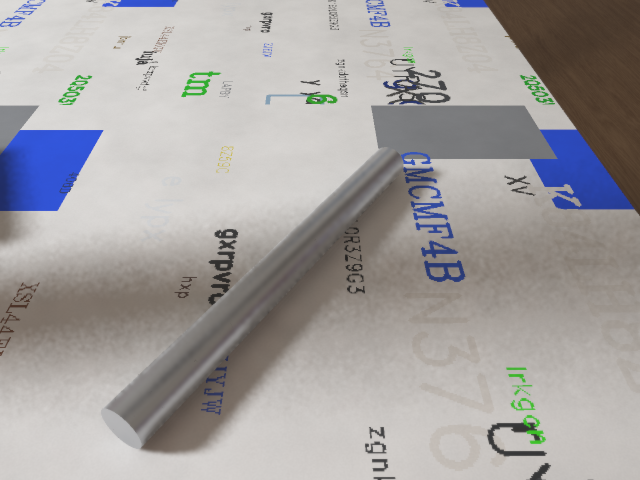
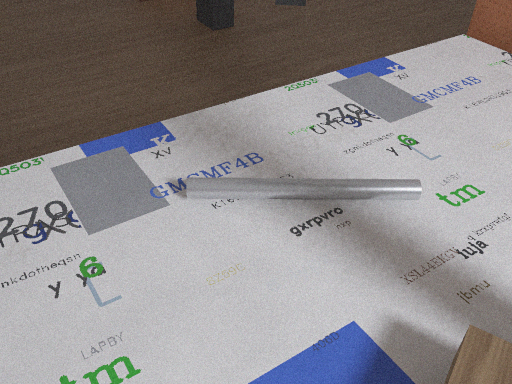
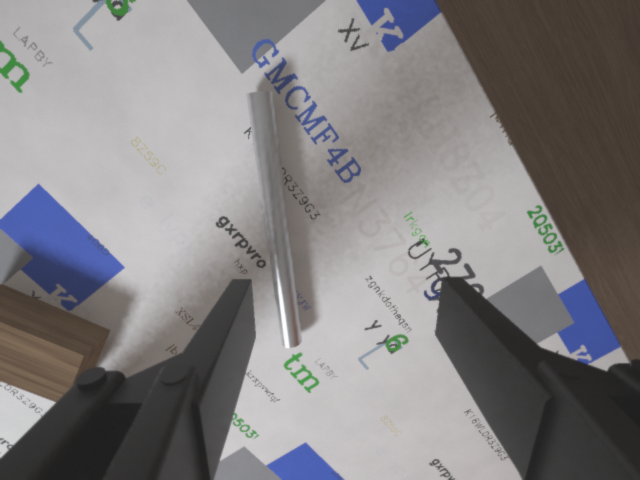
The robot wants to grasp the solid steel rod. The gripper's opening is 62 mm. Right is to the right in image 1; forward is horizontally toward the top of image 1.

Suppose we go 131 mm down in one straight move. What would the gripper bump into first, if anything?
Nothing
